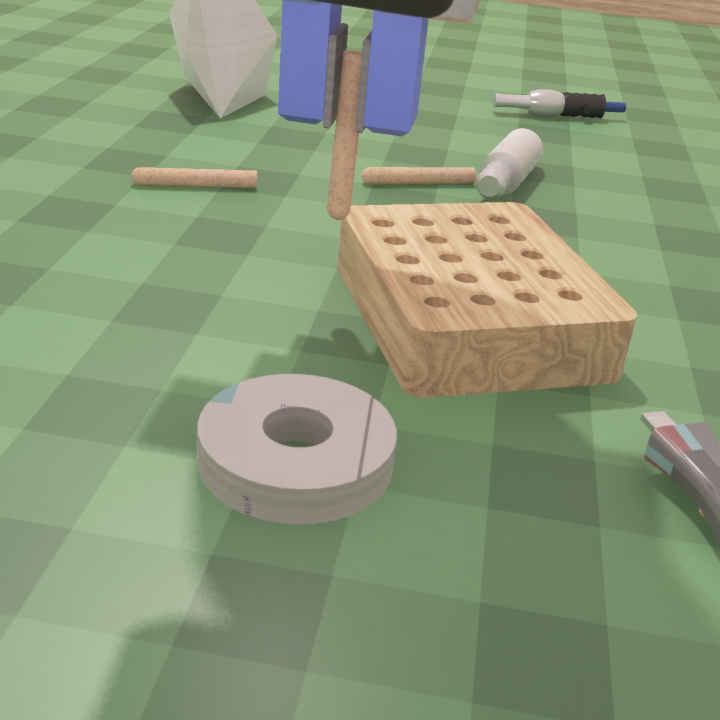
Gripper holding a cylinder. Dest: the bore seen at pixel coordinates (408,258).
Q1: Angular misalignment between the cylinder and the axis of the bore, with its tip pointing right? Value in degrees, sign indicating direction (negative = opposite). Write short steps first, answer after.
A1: Tip at (337,219)
30 mm back along its center line: (350,98)
If it were straight, that would be at (346,100)
The difference has a component of 3.7 px right
At about 4.23 px/mm, that's 3.7 / 4.23 = 0.9 mm
Its top leans asin(0.9 / 30) = 2° that way, so its tip points left
So: -2
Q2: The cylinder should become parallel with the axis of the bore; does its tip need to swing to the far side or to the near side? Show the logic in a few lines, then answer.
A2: If it were straight, the cylinder would be seen about 67° from end-on
It's seen about 72° from end-on
Its top leans 72 - 67 = 5° to the far side, so its tip points to the near side
So: Far side
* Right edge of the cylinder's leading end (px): (342,219)
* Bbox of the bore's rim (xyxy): [396, 253, 420, 263]
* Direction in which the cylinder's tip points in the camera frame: [-0.12, 0.89, 0.44]
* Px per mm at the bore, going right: 4.0
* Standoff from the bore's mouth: 7.6 mm
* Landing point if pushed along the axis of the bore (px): (335,246)
